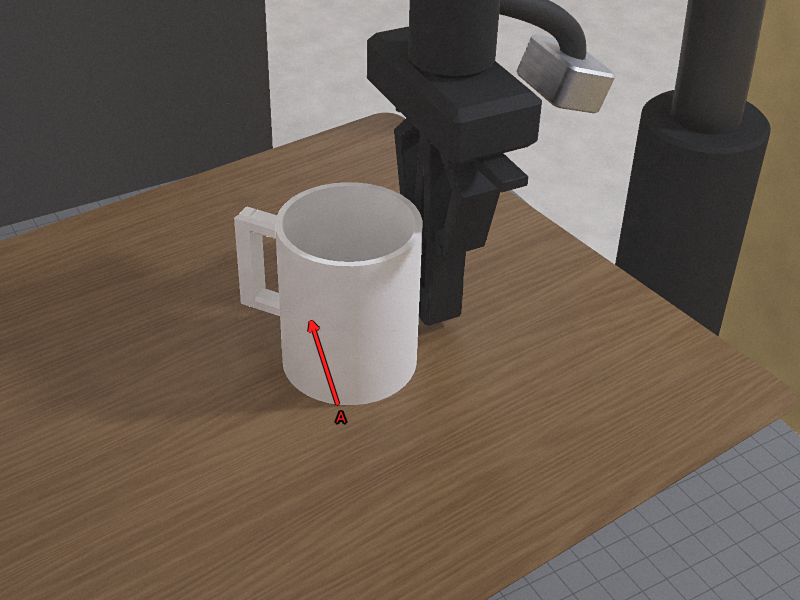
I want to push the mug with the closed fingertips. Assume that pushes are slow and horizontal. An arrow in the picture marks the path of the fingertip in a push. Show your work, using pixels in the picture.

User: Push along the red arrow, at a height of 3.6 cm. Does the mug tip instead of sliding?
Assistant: Center of mass: (338, 299)
Path: (337, 403) to (311, 322)
The push is 3.6 cm up, and the edge of the base is 3.3 cm past the center of mass.
Tipping takes table friction over about 0.9, and most tables have less.
Answer: No.
